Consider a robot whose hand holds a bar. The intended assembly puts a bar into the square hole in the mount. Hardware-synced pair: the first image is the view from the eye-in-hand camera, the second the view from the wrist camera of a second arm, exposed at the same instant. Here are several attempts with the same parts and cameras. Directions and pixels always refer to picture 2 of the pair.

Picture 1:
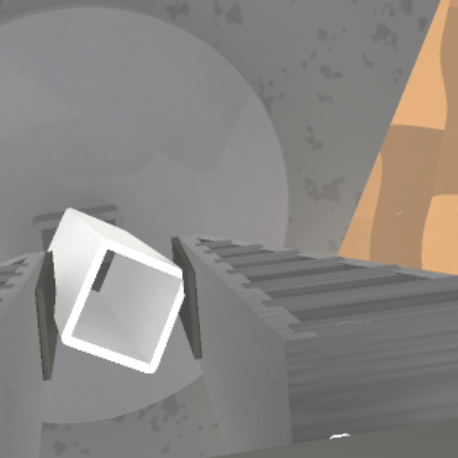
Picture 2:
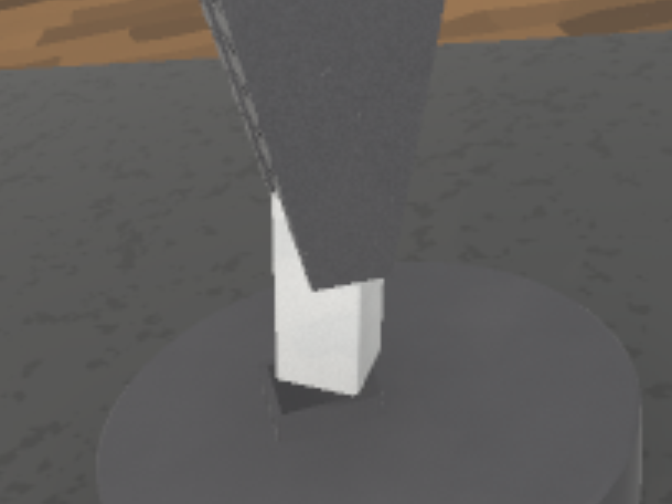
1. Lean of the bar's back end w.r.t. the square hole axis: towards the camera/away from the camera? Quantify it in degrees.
4° towards

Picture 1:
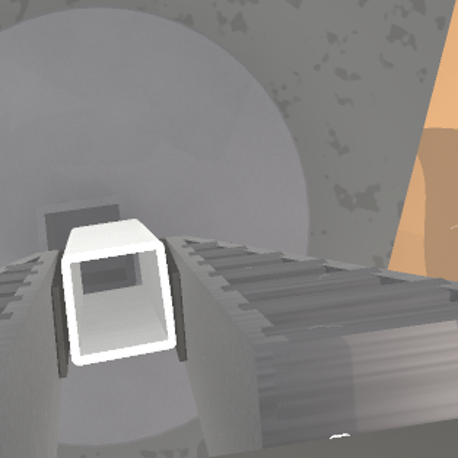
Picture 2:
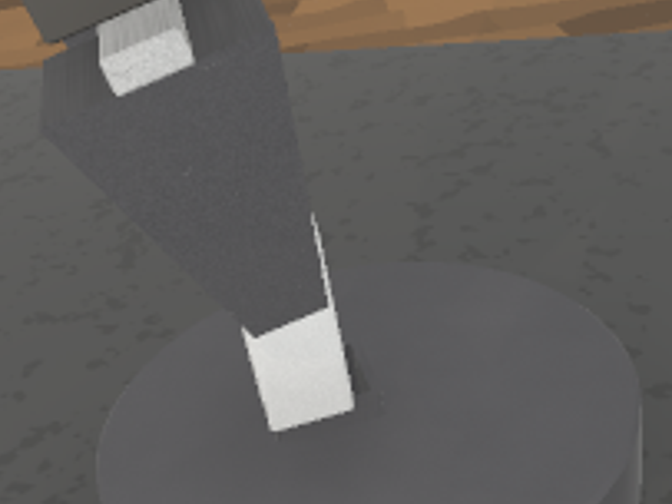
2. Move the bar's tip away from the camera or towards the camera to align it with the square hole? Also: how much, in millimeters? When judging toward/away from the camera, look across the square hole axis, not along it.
6.5 mm away
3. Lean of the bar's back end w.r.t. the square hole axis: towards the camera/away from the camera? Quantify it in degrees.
2° towards

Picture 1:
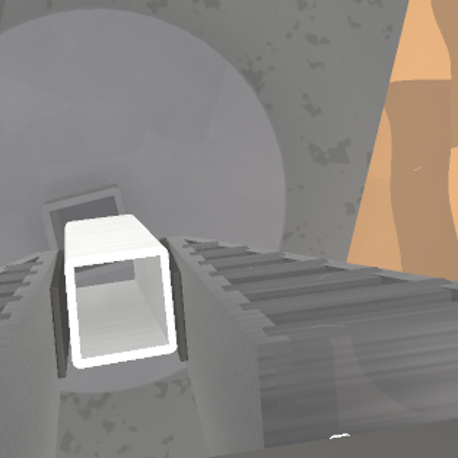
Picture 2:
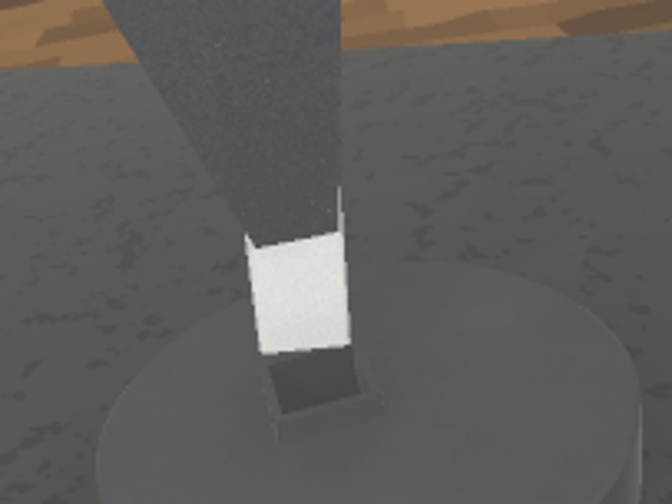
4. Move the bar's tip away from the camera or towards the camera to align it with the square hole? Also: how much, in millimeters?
4.2 mm away
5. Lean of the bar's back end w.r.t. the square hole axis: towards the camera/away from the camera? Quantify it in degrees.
5° towards
